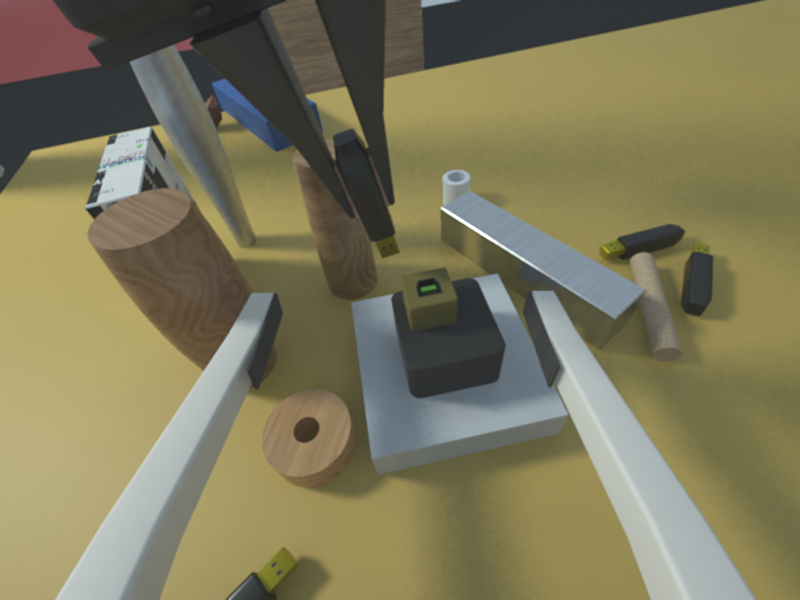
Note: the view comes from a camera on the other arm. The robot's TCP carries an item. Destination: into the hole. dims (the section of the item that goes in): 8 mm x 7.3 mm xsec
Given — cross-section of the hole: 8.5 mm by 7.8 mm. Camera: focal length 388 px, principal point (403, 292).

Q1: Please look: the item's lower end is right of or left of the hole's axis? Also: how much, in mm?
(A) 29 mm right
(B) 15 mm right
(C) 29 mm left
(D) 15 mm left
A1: D
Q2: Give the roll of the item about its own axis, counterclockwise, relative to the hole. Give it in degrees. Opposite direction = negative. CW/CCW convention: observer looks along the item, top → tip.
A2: 0
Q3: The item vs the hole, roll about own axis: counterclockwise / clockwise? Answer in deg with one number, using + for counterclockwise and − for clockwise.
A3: 0
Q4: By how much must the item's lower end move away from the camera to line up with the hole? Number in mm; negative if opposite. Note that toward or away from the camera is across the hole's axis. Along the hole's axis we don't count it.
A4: -16
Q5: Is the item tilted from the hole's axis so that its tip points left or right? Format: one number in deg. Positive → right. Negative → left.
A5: 10
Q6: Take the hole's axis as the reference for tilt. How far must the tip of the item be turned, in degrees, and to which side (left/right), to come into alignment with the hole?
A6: 10 degrees, left
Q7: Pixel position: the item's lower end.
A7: (389, 250)
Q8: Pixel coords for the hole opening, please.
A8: (428, 286)
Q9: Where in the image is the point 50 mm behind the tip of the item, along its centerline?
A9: (348, 146)
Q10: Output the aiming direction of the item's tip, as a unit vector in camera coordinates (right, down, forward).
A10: [0.26, 0.62, 0.74]
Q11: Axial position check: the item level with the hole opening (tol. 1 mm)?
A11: No
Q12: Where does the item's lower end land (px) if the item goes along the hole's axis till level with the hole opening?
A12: (391, 263)
